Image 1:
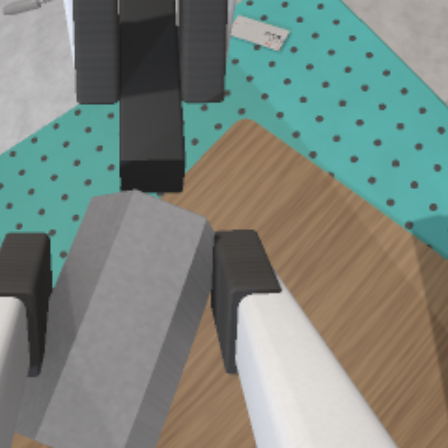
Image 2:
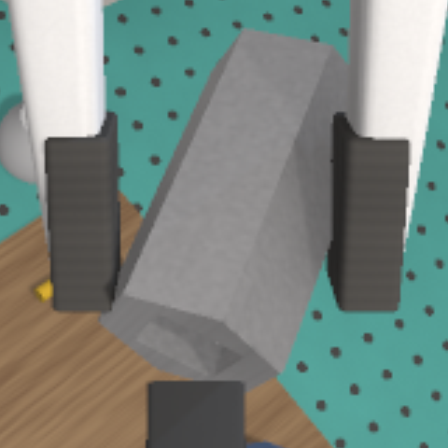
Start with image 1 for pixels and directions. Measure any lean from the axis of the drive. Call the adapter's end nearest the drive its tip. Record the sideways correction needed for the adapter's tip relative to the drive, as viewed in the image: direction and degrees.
Left, 20.9°
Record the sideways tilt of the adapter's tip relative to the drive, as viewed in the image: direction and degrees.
Right, 20.9°
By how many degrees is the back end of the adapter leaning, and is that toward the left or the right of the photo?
20.9°, toward the left.
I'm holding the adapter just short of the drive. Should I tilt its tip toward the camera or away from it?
Away from the camera.
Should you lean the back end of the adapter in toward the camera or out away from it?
toward
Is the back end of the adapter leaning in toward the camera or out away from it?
away
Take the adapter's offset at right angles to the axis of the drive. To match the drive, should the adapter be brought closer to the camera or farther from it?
Closer
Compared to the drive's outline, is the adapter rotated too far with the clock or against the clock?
against
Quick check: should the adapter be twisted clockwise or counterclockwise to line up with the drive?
clockwise
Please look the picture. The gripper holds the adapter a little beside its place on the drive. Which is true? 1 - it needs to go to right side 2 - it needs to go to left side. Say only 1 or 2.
2
